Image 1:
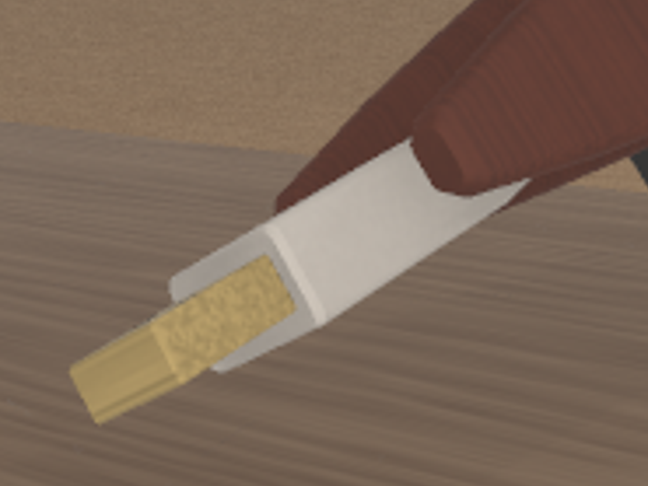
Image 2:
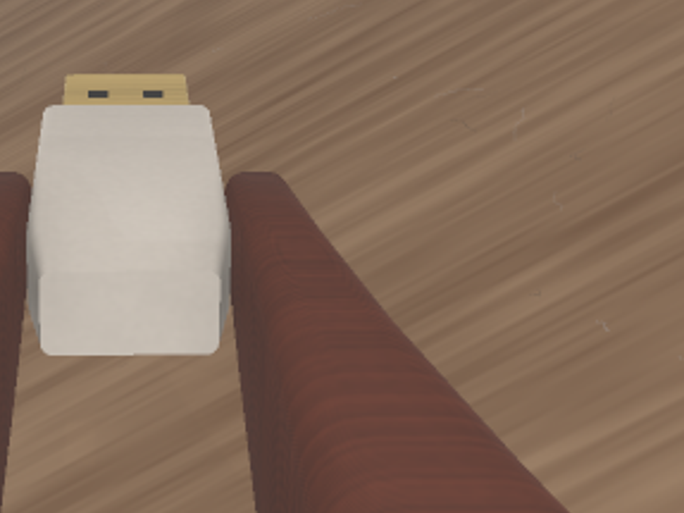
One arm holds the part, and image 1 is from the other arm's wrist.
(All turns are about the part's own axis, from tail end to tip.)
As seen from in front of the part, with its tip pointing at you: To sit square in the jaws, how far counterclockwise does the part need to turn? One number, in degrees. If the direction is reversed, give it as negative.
0
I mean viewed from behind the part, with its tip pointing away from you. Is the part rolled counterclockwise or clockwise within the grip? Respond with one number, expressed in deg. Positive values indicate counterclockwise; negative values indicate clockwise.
0
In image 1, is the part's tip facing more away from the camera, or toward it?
toward
